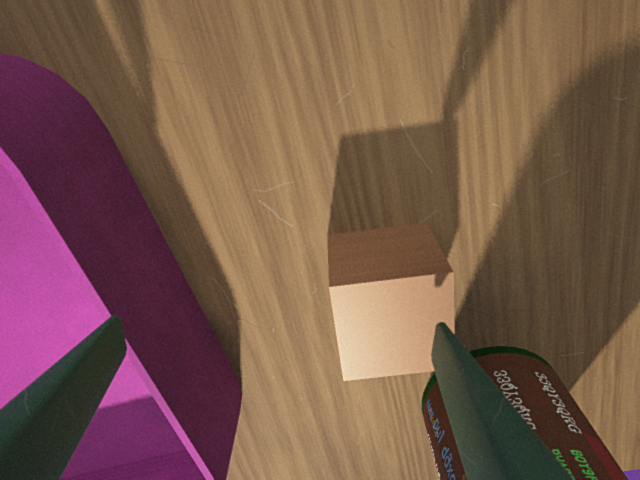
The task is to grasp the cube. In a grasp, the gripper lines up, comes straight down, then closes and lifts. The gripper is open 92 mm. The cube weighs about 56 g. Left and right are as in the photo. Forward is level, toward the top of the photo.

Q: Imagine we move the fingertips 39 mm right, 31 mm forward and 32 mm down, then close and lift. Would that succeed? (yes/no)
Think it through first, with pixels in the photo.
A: Open fingertips: (261, 198) and (537, 205)
Their height above the table: 23 mm
Way in: clear.
Between the pads: nothing. They close 9 mm to the side of it.
Answer: no
